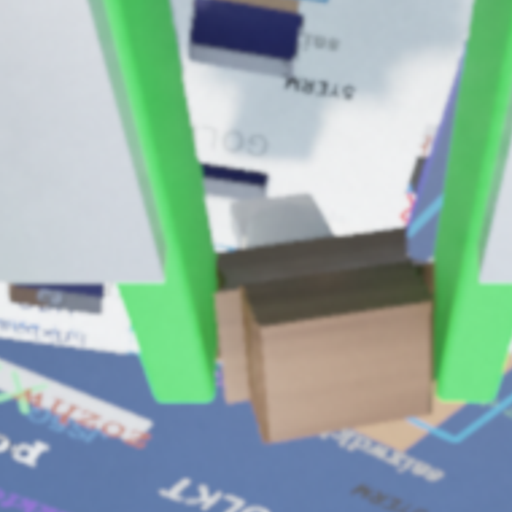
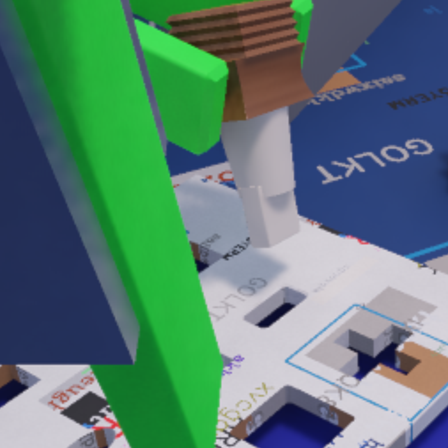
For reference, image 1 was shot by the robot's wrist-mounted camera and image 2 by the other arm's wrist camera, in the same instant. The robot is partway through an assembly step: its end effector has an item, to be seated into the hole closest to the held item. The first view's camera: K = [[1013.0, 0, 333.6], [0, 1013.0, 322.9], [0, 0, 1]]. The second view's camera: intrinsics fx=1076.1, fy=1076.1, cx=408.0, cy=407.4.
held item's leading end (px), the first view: (271, 211)

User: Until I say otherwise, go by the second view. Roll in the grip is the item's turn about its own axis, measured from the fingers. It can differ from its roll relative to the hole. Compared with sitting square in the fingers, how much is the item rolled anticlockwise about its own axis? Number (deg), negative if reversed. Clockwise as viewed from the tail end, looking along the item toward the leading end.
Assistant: 2.0

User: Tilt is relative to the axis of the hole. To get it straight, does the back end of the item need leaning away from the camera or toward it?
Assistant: Toward the camera
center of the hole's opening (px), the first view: (223, 183)

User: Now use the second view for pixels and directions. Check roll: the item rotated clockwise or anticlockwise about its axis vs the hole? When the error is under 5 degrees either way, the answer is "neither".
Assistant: anticlockwise

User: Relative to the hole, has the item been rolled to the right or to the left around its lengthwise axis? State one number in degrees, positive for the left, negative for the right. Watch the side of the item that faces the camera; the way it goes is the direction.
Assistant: -11.1
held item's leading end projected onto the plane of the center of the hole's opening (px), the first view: (274, 167)
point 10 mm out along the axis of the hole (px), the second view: (272, 274)
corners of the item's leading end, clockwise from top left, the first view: (230, 201), (309, 191), (311, 220), (232, 230)

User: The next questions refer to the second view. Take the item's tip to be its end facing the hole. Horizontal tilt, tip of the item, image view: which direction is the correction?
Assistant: Left

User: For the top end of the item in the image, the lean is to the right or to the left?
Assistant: left
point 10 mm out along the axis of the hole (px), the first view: (219, 215)

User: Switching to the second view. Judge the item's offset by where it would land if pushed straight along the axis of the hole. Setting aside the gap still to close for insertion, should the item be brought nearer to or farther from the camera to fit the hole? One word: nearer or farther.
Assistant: nearer

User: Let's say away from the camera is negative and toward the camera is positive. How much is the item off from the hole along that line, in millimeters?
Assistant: -10.8 mm
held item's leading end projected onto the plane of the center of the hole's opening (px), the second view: (280, 281)
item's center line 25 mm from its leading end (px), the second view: (257, 143)
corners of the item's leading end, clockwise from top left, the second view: (252, 248), (282, 232), (300, 231), (271, 247)
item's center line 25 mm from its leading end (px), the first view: (299, 269)
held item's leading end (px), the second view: (276, 239)

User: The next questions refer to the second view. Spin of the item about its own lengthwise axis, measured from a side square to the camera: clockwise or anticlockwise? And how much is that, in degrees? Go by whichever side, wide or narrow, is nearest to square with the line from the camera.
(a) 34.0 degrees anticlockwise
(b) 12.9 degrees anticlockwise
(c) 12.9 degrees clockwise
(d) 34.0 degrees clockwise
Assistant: d
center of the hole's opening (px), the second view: (275, 305)
